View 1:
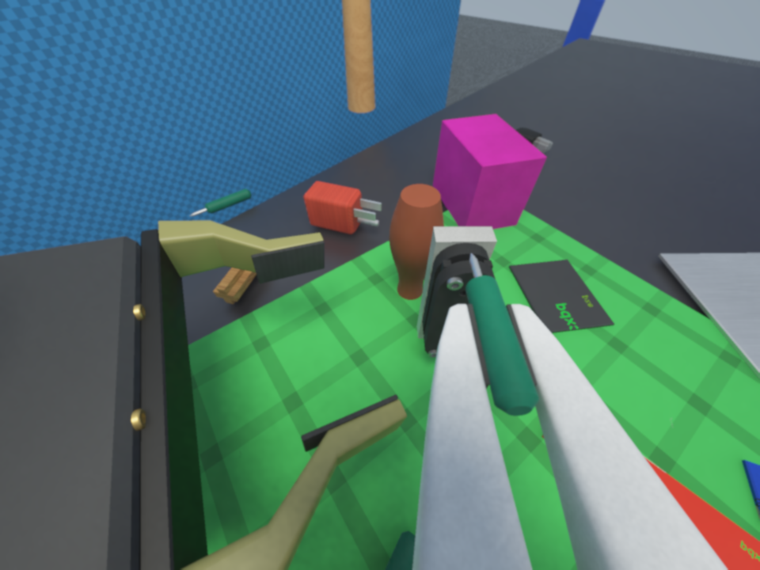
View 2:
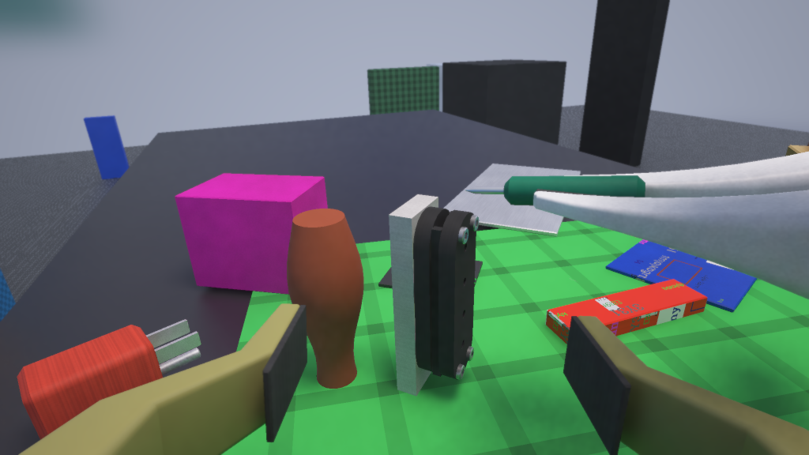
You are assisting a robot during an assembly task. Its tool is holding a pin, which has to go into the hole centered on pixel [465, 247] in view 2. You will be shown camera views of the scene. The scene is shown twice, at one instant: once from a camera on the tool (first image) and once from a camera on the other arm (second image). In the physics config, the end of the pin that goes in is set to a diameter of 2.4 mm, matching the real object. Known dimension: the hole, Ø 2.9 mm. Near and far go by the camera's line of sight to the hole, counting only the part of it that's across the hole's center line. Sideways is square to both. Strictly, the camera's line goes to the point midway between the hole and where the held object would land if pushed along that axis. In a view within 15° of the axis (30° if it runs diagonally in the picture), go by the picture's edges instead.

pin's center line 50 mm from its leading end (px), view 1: (516, 400)
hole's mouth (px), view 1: (463, 293)
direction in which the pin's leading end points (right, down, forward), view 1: [0.03, -0.70, 0.71]
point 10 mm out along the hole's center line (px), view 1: (468, 315)
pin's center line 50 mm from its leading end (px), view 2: (636, 191)
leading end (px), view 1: (471, 253)
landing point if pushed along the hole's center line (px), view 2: (464, 190)
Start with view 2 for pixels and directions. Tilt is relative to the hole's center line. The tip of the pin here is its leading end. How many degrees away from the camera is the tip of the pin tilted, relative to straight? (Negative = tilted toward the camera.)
4°
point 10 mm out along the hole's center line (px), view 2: (493, 252)
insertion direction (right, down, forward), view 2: [-0.90, -0.14, 0.41]
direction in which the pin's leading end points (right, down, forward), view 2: [-0.88, -0.04, 0.47]
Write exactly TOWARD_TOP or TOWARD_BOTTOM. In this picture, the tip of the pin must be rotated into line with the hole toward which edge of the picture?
TOWARD_TOP
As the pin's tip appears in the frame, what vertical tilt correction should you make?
Tip tilted up
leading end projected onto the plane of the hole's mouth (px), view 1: (471, 253)
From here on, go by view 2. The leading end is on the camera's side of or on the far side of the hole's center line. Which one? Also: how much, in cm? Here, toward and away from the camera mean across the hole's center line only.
camera's side, 1.08 cm
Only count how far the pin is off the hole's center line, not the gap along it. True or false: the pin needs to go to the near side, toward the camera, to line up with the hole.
False
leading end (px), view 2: (465, 190)
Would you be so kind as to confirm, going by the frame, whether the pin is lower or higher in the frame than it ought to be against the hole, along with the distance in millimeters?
Higher, 19.5 mm
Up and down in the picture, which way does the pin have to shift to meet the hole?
Down
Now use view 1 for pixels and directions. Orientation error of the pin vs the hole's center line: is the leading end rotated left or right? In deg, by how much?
left, 1°
